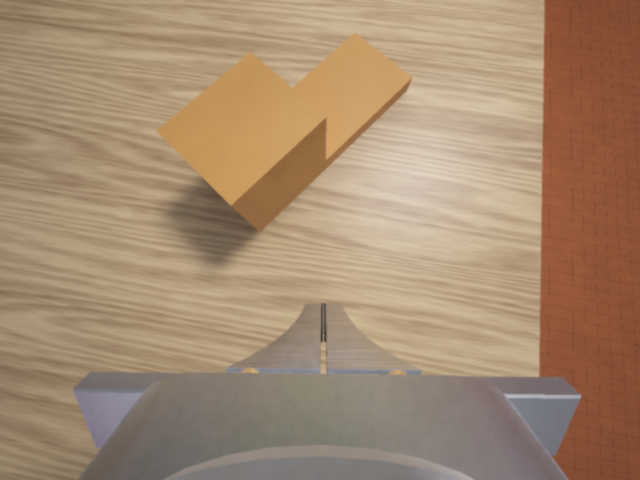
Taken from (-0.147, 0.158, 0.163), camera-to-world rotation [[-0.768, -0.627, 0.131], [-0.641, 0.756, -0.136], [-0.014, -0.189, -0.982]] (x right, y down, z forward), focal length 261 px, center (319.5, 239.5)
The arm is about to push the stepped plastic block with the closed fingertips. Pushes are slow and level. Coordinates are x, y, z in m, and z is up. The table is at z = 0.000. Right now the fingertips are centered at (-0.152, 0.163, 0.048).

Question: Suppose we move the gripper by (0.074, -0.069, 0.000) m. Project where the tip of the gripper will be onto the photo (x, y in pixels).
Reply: (297, 101)

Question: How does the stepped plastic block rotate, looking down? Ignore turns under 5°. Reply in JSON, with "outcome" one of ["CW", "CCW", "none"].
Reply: {"outcome": "CCW"}

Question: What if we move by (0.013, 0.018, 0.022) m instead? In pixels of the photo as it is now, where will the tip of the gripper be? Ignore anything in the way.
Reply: (259, 328)

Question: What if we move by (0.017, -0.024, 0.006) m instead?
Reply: (329, 237)

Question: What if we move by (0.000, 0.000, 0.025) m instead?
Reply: (323, 312)
